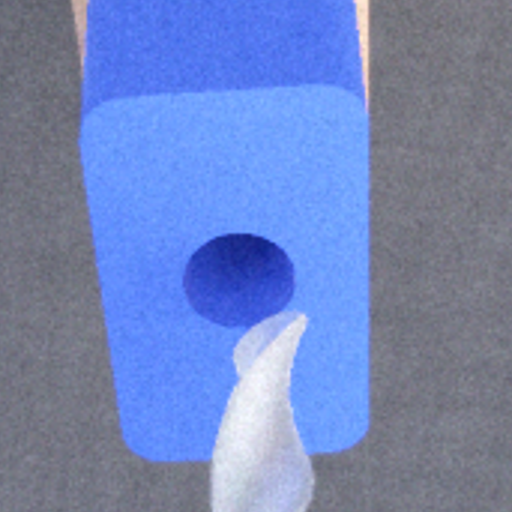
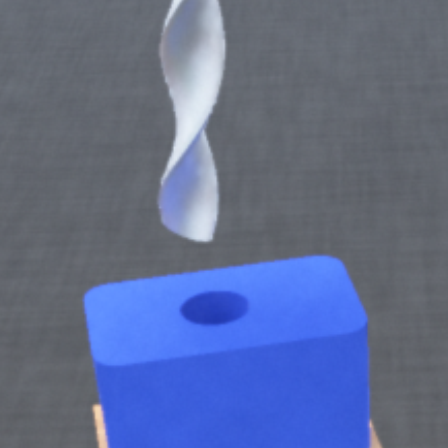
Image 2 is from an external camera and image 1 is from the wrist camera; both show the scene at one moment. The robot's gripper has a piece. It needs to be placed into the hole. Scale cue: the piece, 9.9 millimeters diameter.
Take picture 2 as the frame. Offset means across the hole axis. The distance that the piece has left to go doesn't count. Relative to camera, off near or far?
Far

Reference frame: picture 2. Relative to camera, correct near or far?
Near

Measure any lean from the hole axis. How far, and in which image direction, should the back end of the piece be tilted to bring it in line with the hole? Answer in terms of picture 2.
7° to the left

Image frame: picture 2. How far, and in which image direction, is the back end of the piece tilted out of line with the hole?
7° to the right

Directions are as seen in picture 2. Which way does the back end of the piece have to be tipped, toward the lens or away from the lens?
Away from the lens

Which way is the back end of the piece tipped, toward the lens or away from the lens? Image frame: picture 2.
Toward the lens

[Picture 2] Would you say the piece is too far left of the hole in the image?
Yes

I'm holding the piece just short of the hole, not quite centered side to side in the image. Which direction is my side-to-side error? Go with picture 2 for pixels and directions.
Leftward.
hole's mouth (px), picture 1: (239, 281)
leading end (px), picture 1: (269, 338)
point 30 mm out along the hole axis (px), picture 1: (245, 478)
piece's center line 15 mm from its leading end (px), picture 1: (263, 455)
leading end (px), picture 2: (187, 229)
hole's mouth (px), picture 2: (215, 307)
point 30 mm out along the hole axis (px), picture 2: (197, 137)
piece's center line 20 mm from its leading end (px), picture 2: (190, 114)
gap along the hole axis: 13.4 mm
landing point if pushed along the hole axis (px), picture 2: (195, 301)
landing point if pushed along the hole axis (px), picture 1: (265, 256)

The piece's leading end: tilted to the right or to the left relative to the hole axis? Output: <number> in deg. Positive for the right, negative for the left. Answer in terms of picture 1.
4

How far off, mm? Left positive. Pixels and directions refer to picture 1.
-2.9 mm

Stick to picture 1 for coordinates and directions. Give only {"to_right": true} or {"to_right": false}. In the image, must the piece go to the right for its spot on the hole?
{"to_right": false}
